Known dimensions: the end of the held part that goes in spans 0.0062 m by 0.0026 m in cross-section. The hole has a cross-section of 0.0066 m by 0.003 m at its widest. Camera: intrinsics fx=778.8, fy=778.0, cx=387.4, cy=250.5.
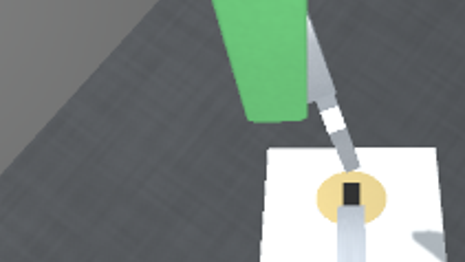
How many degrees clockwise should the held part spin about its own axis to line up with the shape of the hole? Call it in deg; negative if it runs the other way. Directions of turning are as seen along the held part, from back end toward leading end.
15
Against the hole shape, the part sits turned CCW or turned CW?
CCW
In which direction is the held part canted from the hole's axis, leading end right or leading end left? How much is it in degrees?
Right, 10 degrees
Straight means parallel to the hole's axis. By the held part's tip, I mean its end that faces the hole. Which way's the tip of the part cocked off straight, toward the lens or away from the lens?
Away
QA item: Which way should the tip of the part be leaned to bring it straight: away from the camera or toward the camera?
The tip should be leaned 14° toward the camera.
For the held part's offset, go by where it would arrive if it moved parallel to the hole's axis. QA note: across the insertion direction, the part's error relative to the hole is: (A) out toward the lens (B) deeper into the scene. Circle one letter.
A
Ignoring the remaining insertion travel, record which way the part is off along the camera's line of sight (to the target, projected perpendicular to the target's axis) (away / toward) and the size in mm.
Toward, 2.0 mm
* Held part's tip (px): (351, 165)
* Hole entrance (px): (351, 198)
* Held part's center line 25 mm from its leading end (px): (316, 76)
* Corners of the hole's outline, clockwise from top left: (342, 183), (360, 183), (360, 213), (342, 213)
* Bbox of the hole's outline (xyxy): [342, 183, 360, 213]
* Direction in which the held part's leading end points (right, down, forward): [0.14, 0.36, 0.92]
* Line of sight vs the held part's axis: 30 degrees
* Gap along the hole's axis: 10.6 mm
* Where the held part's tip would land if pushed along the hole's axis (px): (352, 207)
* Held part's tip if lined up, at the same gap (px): (350, 156)
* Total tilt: 17 degrees
